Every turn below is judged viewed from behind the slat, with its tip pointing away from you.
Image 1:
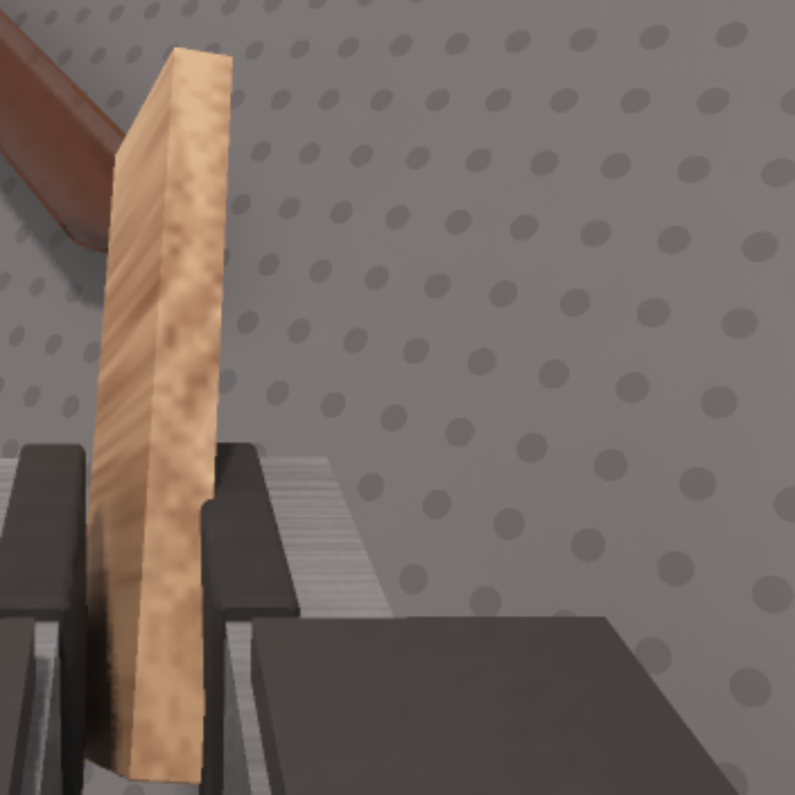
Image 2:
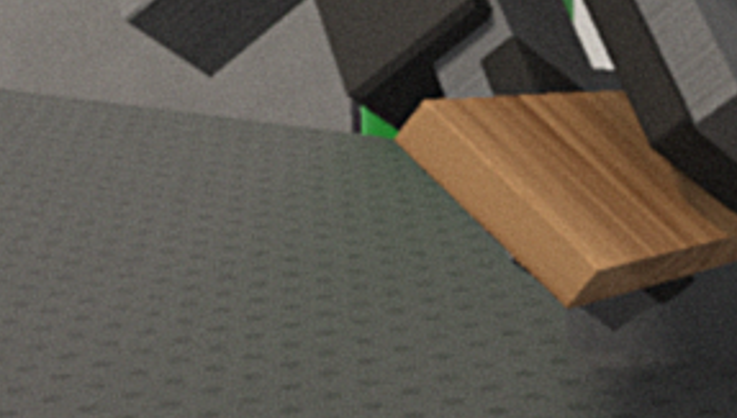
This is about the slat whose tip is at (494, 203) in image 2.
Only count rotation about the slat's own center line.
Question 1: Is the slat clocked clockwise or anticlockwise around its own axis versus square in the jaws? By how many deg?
Clockwise, 12.8 degrees
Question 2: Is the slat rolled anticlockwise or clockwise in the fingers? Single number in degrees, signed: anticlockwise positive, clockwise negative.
-12.8
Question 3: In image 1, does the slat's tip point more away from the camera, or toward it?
Away
